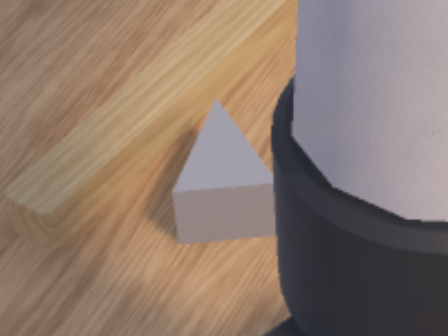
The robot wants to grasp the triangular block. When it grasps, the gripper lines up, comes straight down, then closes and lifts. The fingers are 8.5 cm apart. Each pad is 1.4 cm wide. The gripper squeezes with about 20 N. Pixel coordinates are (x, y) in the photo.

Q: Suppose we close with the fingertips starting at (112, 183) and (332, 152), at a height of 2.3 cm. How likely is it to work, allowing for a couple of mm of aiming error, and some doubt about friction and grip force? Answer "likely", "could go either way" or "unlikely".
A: likely
